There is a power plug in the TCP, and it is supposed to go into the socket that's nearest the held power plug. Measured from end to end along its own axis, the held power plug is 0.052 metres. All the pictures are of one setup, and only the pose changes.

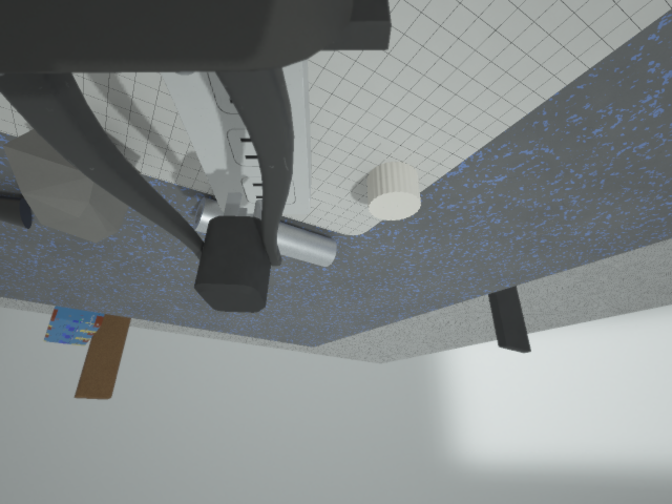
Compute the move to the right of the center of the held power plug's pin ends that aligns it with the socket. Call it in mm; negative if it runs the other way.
2.7
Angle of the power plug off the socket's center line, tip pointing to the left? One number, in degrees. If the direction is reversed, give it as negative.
-2
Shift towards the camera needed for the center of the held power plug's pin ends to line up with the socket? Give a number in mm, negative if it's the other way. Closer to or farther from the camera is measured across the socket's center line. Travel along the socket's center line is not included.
4.8

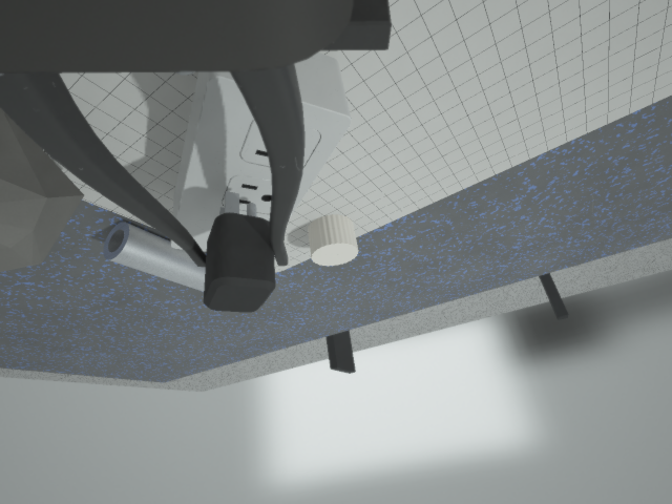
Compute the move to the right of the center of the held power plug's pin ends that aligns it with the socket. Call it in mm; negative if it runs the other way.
8.1
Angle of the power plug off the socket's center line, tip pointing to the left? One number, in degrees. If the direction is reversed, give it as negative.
-2
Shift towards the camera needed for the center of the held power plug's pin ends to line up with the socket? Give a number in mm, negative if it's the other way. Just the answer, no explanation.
-1.7

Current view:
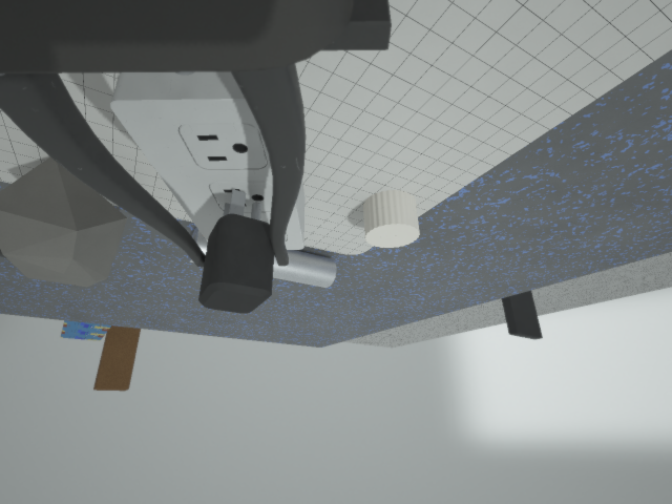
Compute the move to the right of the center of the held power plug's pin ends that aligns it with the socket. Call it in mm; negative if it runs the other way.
0.0
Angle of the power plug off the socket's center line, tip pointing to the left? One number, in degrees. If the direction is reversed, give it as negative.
-1
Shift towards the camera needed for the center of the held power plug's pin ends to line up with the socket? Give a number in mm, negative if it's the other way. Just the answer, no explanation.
0.0

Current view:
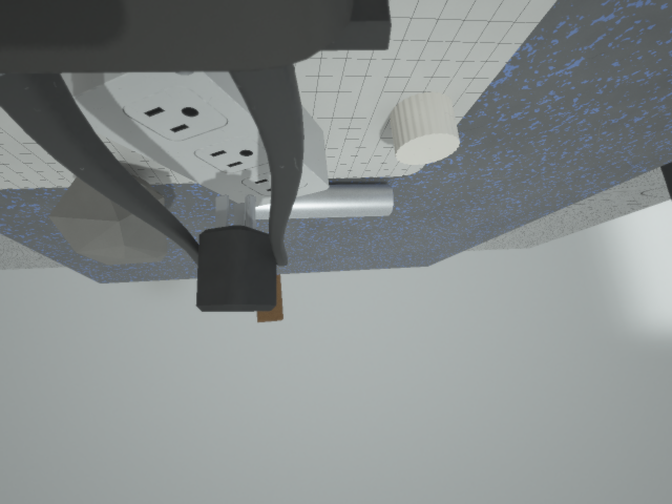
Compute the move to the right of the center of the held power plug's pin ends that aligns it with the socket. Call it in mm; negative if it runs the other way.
-1.3
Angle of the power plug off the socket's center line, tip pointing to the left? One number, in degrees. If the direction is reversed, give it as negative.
-4
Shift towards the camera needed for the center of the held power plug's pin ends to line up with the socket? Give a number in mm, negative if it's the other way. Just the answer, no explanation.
1.8

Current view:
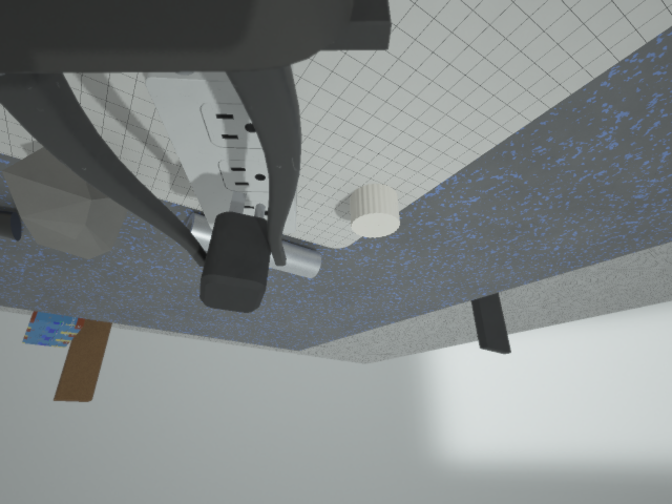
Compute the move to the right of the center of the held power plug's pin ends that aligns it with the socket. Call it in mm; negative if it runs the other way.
-1.3
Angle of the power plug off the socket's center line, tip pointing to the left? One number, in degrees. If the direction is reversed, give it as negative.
-3
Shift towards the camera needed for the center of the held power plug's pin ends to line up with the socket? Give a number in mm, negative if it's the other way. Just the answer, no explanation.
-11.5
